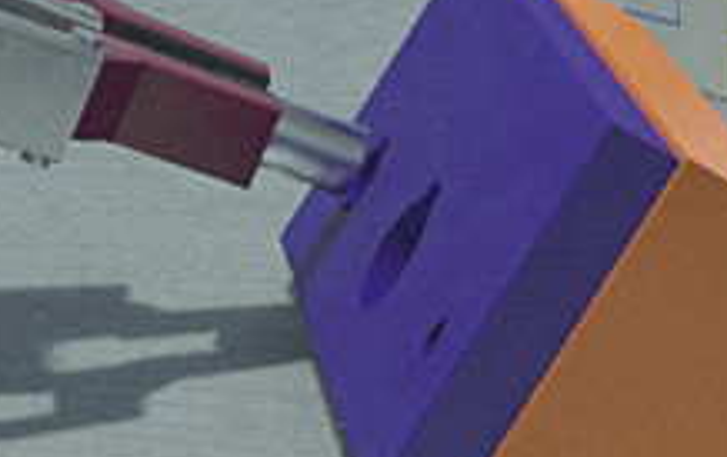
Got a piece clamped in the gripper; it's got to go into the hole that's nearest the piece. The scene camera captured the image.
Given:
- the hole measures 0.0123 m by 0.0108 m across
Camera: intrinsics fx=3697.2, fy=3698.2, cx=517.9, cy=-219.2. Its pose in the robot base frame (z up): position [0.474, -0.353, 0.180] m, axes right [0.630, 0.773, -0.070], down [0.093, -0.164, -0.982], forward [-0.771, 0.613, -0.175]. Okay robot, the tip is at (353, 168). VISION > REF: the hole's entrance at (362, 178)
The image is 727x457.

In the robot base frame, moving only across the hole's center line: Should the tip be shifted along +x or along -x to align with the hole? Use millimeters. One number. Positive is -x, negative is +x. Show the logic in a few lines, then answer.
Move toward the bottom of the picture ≈ 0.7 mm, along [-0.15, -0.60, -0.79]
Move to the far side ≈ 3.4 mm, along [-0.90, 0.41, -0.14]
x: 0.7 × -0.15 + 3.4 × -0.9 = -3.2 mm
So: 3.2
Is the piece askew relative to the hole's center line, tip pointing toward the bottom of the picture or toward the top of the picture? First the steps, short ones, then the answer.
Tip at (353, 168)
10 mm back along its center line: (292, 145)
If it were straight, that would be at (297, 135)
The difference has a component of 10.6 px toward the bottom of the picture
At about 6.66 px/mm, that's 10.6 / 6.66 = 1.6 mm
Its rear end leans asin(1.6 / 10) = 9° that way, so its tip points toward the top of the picture
So: up
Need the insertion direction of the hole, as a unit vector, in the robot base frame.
[0.40, 0.69, -0.60]
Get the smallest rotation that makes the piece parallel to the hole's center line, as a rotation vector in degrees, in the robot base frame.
[-8, 5, 0]
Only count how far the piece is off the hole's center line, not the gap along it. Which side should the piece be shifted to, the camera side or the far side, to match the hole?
The far side, 3.4 mm.
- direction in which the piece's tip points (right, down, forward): [0.91, 0.37, 0.21]
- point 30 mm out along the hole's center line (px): (195, 81)
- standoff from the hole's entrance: 2.9 mm
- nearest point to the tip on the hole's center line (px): (346, 169)
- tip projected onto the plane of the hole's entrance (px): (368, 177)
